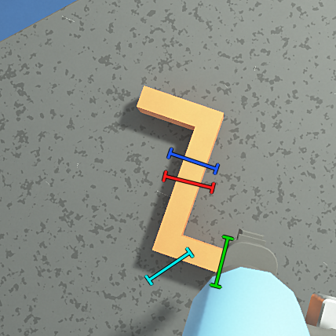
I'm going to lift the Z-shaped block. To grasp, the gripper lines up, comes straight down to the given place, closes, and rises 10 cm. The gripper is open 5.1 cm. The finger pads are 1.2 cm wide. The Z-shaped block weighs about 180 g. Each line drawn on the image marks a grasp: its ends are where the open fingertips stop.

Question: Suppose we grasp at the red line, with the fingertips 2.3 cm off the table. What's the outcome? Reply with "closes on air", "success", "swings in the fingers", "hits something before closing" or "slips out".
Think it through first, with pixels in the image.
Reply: Open fingertips: (164, 176) and (212, 188)
Way in: clear.
The fingers overlap it by 0.7 cm from their tips.
Width at the pads: 2.3 cm
Once gripped, the pads press on it about 5° from head-on.
Weight: about 180 g
Center of mass: (188, 181), 0.1 cm horizontally from the middle of where it's gripped
The pads can hold that.
Answer: success
